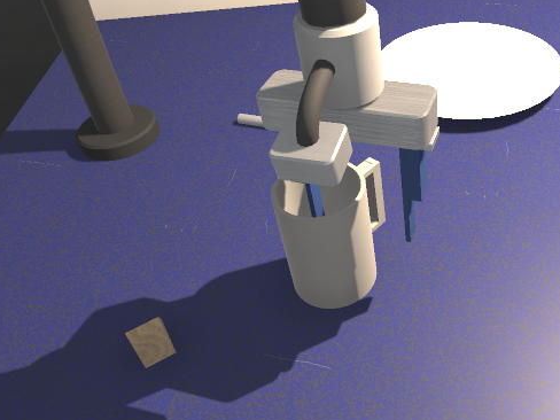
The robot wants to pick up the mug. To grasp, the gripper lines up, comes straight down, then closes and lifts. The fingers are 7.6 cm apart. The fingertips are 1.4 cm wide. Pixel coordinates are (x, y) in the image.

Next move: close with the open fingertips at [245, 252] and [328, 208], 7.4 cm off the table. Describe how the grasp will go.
It's held firmly, and lifts cleanly.
